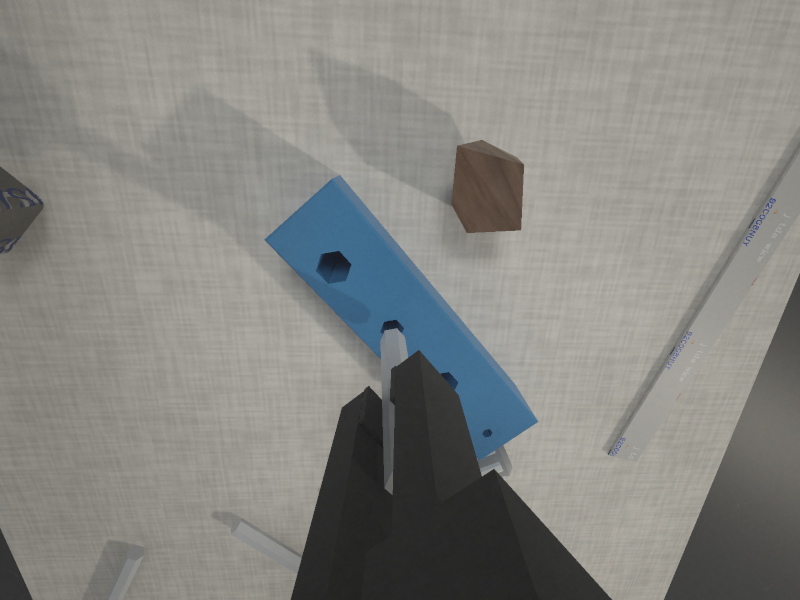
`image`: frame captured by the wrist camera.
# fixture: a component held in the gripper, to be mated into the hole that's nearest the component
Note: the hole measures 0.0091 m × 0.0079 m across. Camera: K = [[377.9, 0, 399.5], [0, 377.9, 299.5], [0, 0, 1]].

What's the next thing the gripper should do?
It's lined up and straight, so slide it straight in.
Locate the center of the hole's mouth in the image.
(391, 330)
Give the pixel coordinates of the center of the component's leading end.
(392, 339)
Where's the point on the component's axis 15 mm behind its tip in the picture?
(394, 359)
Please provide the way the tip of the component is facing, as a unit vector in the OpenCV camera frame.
[-0.06, -0.35, 0.94]
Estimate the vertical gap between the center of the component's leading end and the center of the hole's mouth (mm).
7.2 mm
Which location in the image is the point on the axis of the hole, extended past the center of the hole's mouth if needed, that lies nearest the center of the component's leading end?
(392, 338)
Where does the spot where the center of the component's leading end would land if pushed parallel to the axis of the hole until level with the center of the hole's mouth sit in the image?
(391, 330)
